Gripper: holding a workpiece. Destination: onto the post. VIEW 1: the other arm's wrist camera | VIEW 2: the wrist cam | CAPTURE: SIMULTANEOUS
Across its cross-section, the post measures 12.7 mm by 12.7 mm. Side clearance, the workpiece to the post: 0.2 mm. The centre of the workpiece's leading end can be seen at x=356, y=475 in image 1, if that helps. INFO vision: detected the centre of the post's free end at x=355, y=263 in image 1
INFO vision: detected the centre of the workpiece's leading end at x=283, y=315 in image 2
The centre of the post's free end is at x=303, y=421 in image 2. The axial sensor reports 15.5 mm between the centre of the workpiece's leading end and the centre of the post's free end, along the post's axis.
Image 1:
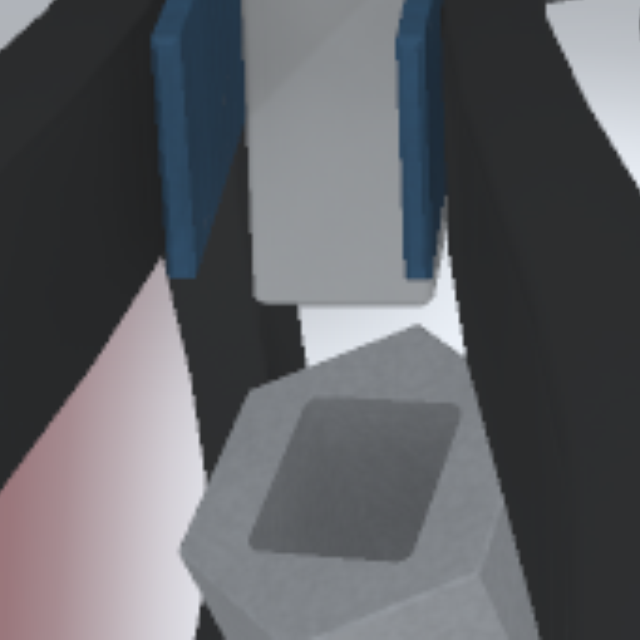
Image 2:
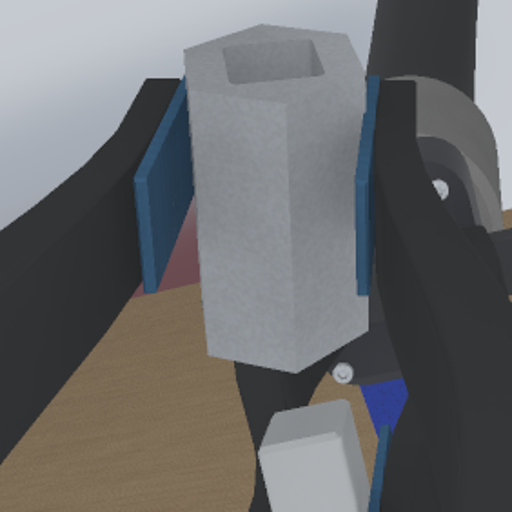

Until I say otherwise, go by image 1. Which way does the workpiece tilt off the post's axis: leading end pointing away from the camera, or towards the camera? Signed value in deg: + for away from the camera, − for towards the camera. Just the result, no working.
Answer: -15
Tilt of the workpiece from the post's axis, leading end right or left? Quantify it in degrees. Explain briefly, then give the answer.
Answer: Leading end at x=356, y=475
10 mm back along its center line: x=396, y=560
If it were straight, that would be at x=360, y=593
The difference has a component of 37.6 px right
At about 13.54 px/mm, that's 37.6 / 13.54 = 2.8 mm
Its back end leans asin(2.8 / 10) = 16° that way, so its leading end points left
Final answer: left, 16°
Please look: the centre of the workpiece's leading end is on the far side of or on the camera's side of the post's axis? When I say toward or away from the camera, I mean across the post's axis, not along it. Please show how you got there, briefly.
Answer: Image 1: leading end at x=356, y=475, post at x=355, y=263
Image 2: leading end at x=283, y=315, post at x=303, y=421
Let g be the gap along the axis, d the offset away from image 1's camera, and s the offset to the right in image 1
s ≈ -0.4 mm
In image 1 it looks 14.8 mm out along the axis: 0.85 g - 0.52 d = 14.8
In image 2 it looks 0.8 mm across the axis (right is positive): -0.4 d + 0.92 s = 0.8
Solving: g = 15.6 mm, d = -2.9 mm
Final answer: camera's side
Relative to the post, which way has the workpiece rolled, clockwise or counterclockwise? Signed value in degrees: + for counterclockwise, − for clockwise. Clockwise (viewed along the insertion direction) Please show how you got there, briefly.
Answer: Across its leading end, its midline runs from x=213, y=466 to x=507, y=485
Matched to the post, that would run from x=201, y=502 to x=514, y=448
So it's rolled about 15° counterclockwise
Final answer: 15
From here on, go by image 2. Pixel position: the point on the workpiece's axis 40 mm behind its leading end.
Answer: x=273, y=78
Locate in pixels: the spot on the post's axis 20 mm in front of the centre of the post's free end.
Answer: x=273, y=294
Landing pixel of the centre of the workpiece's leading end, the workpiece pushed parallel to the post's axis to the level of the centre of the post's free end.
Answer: x=307, y=413
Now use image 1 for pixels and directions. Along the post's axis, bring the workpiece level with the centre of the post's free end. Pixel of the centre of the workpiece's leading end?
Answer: x=350, y=285
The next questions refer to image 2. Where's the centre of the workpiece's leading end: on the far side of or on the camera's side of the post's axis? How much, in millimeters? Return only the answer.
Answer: far side, 2.8 mm
